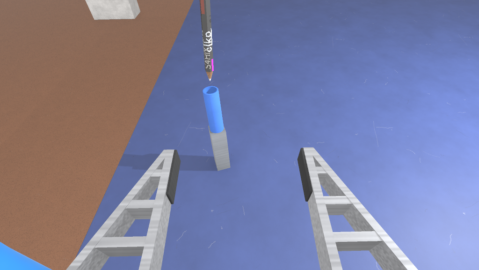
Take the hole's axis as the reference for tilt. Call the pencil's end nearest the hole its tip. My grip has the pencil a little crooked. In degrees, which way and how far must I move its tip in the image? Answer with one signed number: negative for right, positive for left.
-4.9°
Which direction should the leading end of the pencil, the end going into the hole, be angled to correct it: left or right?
right
